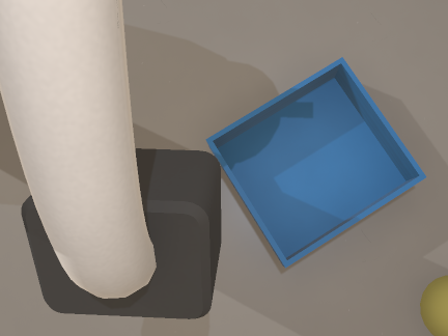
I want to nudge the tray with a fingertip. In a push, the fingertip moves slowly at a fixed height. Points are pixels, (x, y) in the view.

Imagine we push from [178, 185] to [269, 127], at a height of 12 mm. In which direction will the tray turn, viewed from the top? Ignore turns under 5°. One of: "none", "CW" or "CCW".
CW

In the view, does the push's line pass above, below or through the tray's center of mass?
Above it

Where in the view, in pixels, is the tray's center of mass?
[311, 163]
